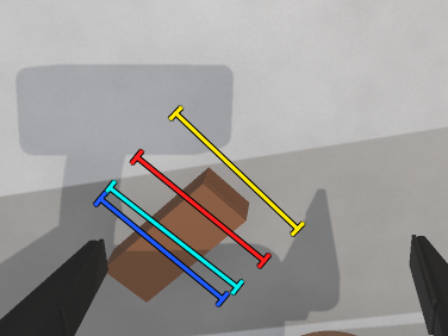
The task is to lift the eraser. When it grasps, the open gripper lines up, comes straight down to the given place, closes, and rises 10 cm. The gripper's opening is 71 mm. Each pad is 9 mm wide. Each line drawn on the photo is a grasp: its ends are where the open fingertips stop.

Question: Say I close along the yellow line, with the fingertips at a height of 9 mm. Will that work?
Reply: No
